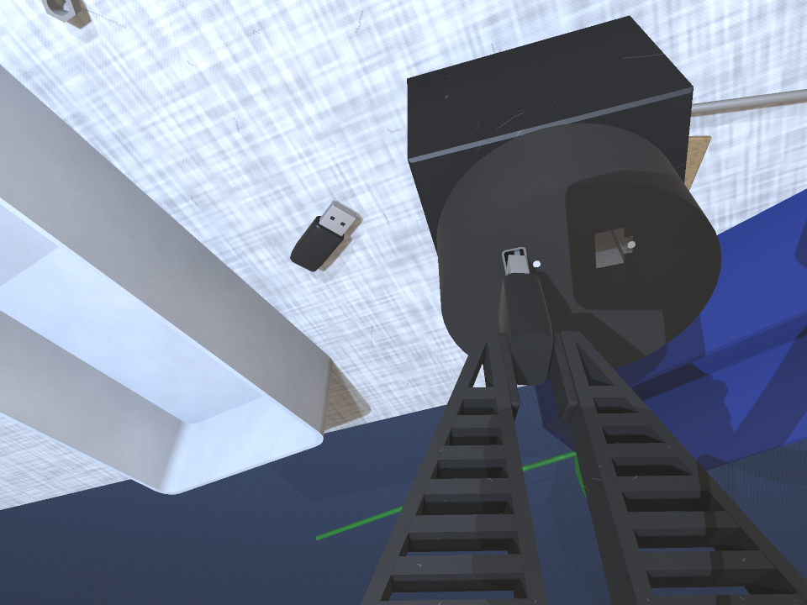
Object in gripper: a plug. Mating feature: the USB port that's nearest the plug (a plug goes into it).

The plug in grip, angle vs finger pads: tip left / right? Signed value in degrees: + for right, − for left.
6

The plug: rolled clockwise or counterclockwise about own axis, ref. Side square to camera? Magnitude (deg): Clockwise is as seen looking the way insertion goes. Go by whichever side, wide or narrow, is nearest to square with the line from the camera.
16 degrees clockwise

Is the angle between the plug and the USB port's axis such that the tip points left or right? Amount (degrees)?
1 degree right

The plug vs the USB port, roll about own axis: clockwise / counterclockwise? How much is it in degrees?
16 degrees clockwise

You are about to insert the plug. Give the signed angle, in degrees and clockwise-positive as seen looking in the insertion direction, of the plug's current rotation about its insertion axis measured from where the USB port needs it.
+16°

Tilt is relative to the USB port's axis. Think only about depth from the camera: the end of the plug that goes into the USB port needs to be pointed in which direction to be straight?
Toward the camera
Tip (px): [514, 274]
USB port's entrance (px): [516, 267]
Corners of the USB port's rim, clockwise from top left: [503, 252], [523, 248], [528, 282], [510, 285]
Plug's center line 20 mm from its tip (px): [521, 315]
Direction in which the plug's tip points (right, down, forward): [0.08, -0.54, 0.84]
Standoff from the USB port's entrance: 2.4 mm
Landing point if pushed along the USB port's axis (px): [512, 268]
